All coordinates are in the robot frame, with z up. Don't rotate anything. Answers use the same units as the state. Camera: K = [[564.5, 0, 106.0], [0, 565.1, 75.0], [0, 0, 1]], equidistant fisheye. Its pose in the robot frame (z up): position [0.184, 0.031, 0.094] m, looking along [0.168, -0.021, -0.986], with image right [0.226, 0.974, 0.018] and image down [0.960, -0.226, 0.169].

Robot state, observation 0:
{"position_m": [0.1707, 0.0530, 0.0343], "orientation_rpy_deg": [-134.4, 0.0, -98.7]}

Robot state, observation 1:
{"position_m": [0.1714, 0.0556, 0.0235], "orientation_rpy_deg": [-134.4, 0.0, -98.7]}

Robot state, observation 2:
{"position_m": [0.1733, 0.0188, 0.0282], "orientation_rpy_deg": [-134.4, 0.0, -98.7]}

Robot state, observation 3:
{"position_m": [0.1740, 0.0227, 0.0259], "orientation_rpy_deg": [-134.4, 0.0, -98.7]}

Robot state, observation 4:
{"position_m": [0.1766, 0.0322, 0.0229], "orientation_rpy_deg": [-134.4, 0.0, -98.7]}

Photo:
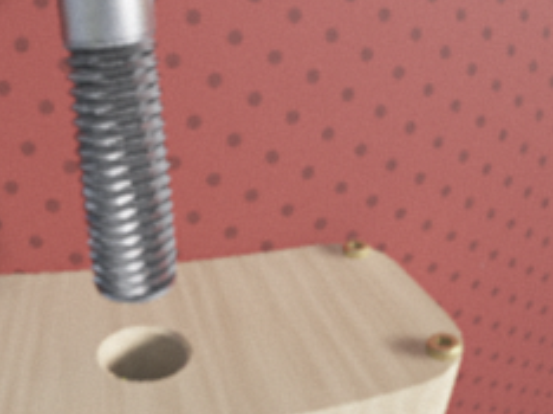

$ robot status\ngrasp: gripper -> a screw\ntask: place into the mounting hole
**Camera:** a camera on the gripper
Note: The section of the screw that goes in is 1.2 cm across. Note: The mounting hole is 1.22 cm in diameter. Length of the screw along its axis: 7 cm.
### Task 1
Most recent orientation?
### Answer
[-134.4, 0.0, -98.7]
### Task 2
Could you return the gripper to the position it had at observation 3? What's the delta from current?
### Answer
[-0.0026, -0.0095, 0.0030]
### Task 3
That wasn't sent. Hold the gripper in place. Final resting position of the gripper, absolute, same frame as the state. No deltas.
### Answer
[0.1766, 0.0322, 0.0229]
